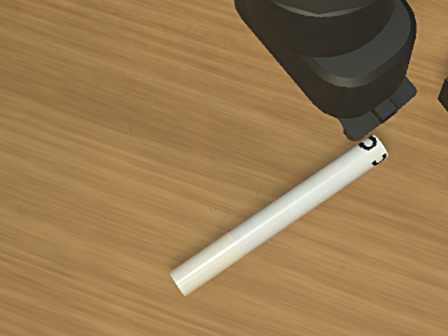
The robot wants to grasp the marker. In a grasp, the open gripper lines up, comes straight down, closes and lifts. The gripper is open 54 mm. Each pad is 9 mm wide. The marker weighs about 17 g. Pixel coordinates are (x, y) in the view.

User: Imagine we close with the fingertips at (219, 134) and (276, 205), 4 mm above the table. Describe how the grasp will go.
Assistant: A finger hits the marker on the way in.
